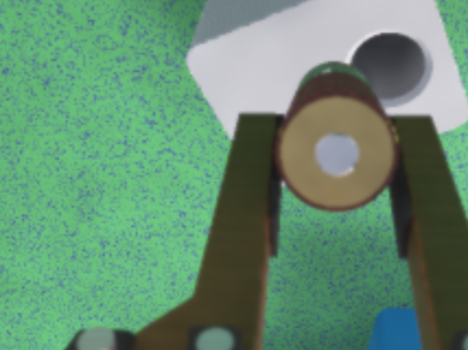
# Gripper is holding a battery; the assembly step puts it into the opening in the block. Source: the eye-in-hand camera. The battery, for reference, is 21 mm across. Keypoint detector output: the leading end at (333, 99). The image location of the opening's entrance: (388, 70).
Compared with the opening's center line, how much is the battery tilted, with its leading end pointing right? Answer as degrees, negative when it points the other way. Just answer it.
-2
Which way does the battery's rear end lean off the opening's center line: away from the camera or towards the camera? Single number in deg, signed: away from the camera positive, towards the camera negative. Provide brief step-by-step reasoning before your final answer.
Leading end at (333, 99)
50 mm back along its center line: (335, 132)
If it were straight, that would be at (339, 221)
The difference has a component of 76.4 px towards the camera
At about 3.85 px/mm, that's 76.4 / 3.85 = 19.8 mm
Its rear end leans asin(19.8 / 50) = 23° that way, so its leading end points away from the camera
Answer: -23
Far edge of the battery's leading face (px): (339, 136)
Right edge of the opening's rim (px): (426, 65)
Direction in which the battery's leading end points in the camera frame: [0.04, -0.22, 0.97]
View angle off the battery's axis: 7°
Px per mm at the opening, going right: 3.4
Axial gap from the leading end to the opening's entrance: 16.9 mm
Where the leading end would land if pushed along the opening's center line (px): (332, 70)
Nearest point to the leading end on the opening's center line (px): (393, 99)
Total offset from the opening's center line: 16.4 mm
